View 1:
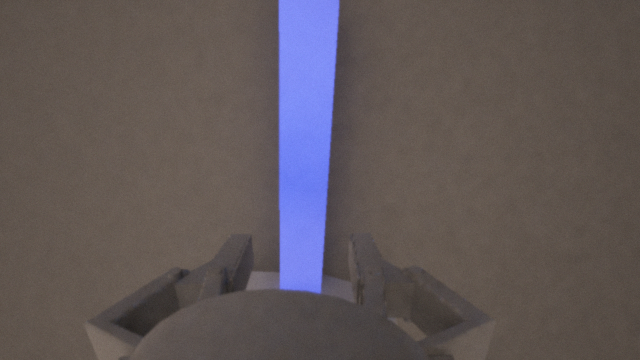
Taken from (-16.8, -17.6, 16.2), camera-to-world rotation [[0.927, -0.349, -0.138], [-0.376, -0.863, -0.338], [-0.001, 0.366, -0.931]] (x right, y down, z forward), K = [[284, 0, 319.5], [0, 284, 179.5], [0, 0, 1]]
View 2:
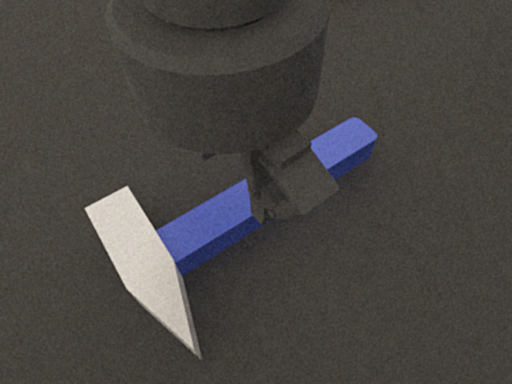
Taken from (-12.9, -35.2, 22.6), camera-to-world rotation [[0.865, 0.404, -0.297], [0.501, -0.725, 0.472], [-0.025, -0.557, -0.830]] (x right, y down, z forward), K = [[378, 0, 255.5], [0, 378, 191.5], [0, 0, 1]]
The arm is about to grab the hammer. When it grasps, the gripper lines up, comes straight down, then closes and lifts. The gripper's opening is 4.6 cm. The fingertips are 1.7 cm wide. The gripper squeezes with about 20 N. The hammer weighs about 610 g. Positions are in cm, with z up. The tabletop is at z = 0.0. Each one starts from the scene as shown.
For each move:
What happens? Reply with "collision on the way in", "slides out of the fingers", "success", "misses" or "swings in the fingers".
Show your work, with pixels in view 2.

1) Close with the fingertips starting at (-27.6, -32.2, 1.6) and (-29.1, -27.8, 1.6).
Open fingertips: (80, 249) and (111, 188)
Their height above the table: 1.6 cm
Way in: clear.
The fingers overlap it by 1.2 cm from their tips.
They meet a corner or a slope.
That's too steep for friction to hold.
Answer: slides out of the fingers

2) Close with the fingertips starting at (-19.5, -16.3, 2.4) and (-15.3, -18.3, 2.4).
Open fingertips: (314, 122) and (357, 162)
Their height above the table: 2.4 cm
Way in: clear.
Between the pads: nothing. They close 0.2 cm short of it.
Answer: misses
